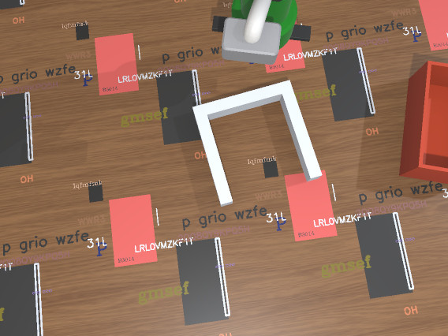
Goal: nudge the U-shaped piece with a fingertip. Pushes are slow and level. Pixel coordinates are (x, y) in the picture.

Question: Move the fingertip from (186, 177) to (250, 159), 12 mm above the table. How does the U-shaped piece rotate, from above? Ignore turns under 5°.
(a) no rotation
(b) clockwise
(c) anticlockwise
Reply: c
